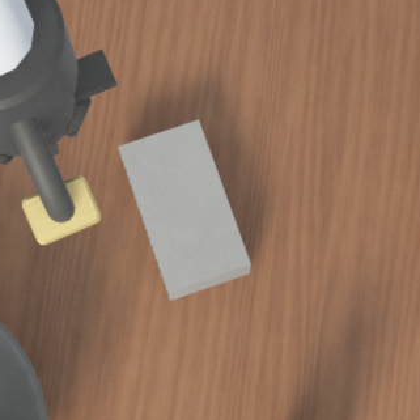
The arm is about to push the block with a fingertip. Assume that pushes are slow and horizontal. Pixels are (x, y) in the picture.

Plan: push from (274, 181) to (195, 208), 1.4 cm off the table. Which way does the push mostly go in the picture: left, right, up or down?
left

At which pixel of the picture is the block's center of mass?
(184, 210)

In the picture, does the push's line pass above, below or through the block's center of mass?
Through it

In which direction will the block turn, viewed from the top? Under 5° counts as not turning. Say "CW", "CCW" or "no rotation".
no rotation
